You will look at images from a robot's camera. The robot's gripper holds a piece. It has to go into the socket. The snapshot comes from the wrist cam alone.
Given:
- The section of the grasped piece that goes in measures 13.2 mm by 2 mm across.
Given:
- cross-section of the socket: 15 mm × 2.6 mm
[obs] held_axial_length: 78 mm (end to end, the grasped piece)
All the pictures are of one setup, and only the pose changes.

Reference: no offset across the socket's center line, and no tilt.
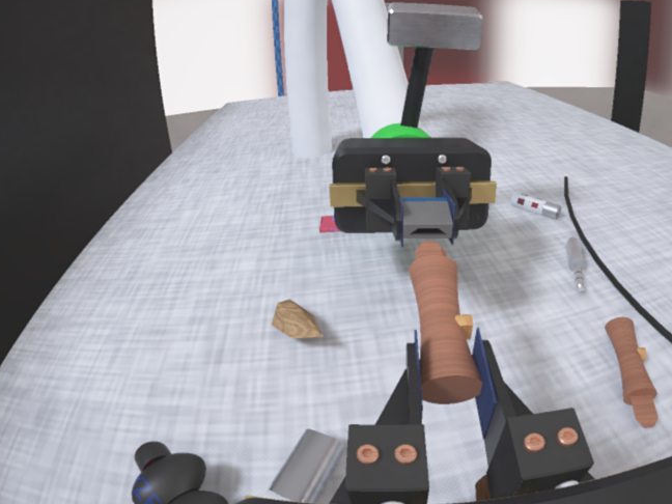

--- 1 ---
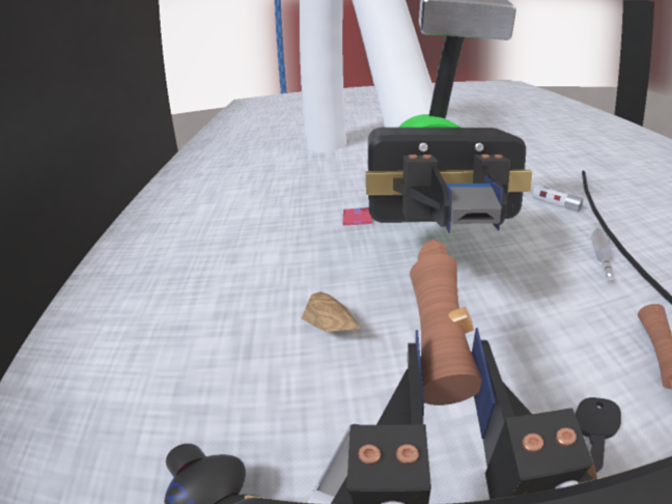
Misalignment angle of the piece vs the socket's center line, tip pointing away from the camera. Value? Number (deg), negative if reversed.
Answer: 0
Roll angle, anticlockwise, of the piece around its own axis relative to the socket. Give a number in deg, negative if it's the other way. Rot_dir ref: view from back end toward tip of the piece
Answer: 25

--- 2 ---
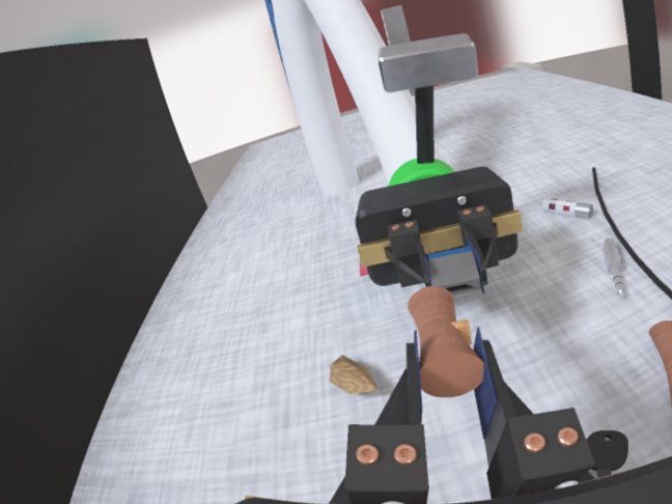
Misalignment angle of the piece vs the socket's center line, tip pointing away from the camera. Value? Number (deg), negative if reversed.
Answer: 21
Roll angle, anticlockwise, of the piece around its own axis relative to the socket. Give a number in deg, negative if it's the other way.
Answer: -4

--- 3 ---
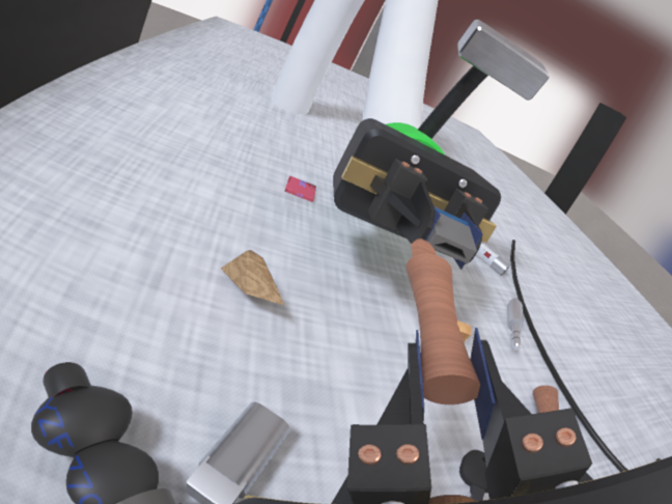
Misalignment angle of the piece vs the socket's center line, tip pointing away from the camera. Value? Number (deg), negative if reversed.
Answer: -1
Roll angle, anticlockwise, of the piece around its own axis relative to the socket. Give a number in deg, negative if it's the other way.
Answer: -1

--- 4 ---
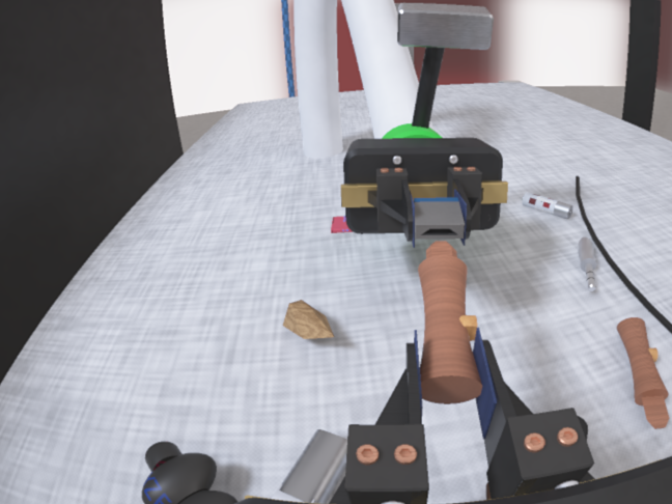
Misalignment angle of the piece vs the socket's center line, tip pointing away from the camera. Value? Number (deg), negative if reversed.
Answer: 0
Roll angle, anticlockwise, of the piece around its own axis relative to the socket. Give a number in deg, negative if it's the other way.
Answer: -1

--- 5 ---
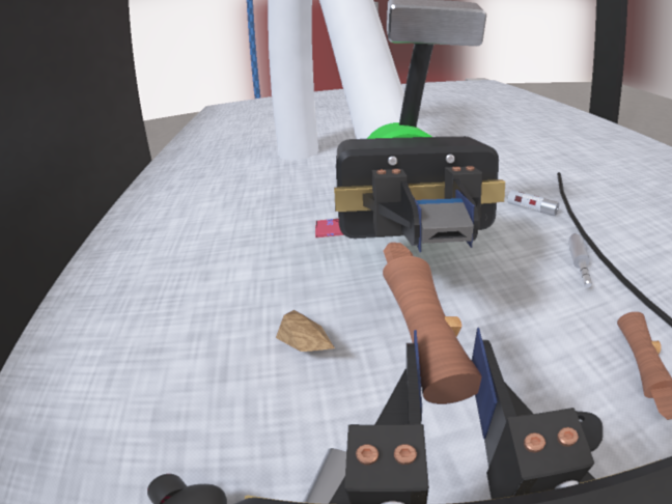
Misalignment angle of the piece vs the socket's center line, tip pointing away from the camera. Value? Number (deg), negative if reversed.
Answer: -2
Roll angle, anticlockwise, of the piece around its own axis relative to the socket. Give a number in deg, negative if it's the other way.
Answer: -15

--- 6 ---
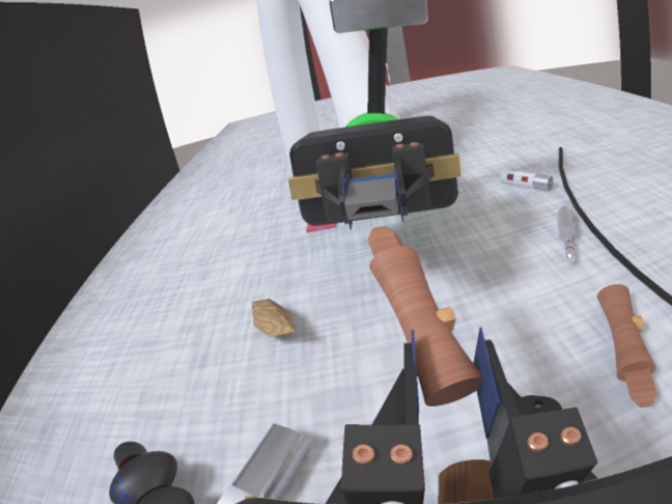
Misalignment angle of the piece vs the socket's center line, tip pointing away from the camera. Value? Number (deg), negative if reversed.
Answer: -8
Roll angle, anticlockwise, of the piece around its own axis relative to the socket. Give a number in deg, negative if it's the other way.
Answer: -8

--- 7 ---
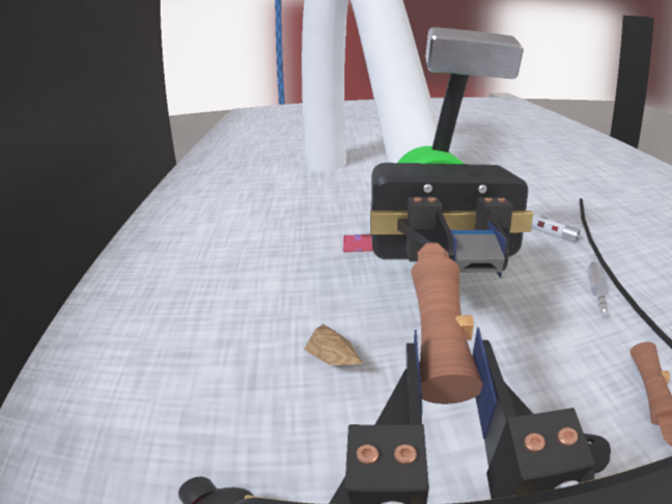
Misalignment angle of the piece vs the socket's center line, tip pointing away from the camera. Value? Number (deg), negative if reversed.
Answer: 0
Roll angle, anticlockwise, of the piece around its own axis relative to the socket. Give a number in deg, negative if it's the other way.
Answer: 2
